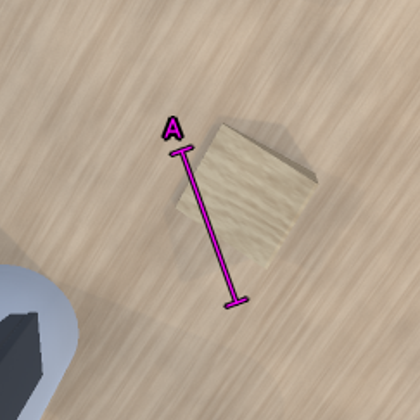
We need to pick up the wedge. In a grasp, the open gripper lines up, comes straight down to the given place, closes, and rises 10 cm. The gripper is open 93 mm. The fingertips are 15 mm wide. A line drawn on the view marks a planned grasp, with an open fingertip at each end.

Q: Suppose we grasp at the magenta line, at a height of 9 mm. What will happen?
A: It slips out of the fingers as they lift.
